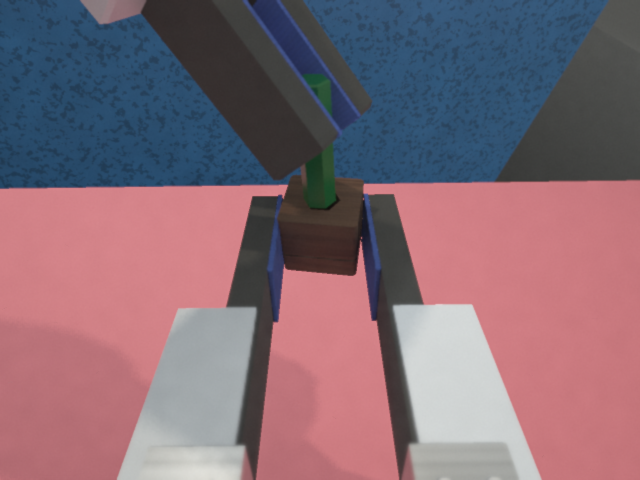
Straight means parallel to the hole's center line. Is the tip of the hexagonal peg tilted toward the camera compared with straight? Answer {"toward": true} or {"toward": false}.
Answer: {"toward": true}
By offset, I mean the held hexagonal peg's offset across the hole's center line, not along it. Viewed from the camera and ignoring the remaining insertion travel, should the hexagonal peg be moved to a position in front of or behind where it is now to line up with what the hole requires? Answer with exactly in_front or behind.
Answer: behind
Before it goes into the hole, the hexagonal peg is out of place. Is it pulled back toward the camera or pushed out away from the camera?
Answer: Pulled back
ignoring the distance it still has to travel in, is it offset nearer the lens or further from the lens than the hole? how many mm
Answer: nearer the lens, 1.7 mm
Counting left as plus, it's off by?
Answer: 0.8 mm
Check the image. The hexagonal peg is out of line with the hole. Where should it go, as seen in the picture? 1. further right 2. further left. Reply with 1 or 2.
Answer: 1
